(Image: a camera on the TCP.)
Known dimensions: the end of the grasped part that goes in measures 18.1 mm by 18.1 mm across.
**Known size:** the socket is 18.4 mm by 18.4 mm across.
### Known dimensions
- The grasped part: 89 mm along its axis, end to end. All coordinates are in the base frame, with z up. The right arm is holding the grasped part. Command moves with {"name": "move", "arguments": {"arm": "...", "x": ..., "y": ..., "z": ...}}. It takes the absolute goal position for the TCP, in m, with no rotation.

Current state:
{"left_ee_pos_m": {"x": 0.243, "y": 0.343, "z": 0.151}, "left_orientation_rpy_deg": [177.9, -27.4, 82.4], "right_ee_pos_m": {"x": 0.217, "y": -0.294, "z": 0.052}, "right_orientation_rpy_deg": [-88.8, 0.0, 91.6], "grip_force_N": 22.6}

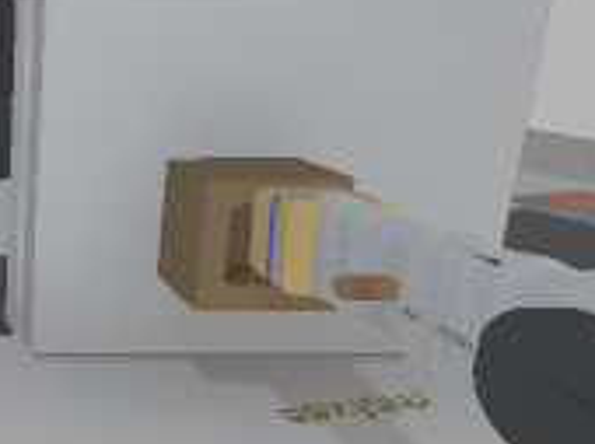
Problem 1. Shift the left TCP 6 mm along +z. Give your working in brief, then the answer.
Now at {"x": 0.243, "y": 0.343, "z": 0.151}
Move by {"x": 0.000, "y": 0.000, "z": 0.006}
x: 0.243 + 0.000 = 0.243
y: 0.343 + 0.000 = 0.343
z: 0.151 + 0.006 = 0.157
Answer: {"name": "move", "arguments": {"arm": "left", "x": 0.243, "y": 0.343, "z": 0.157}}
